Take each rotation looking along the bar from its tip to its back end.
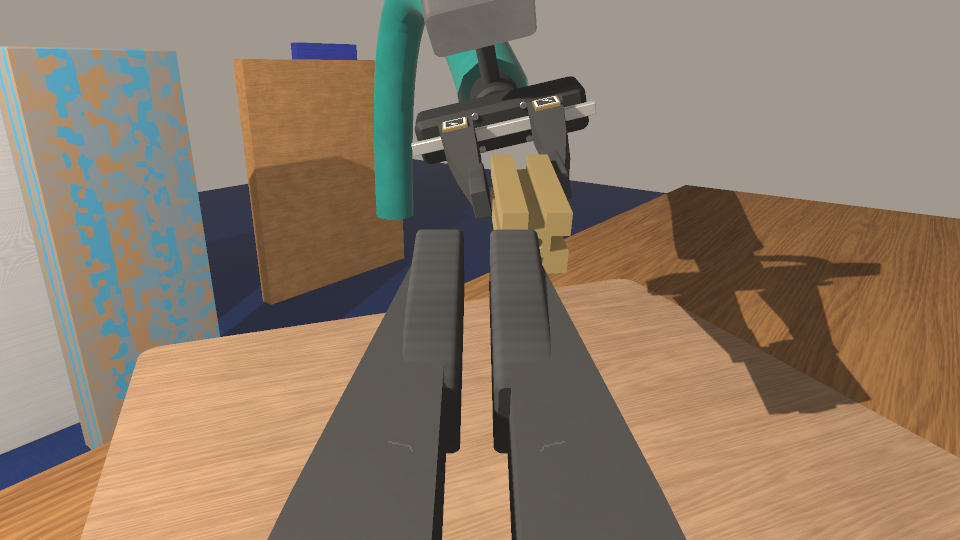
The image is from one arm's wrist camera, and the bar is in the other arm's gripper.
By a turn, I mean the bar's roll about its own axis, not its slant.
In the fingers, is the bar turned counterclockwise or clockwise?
clockwise
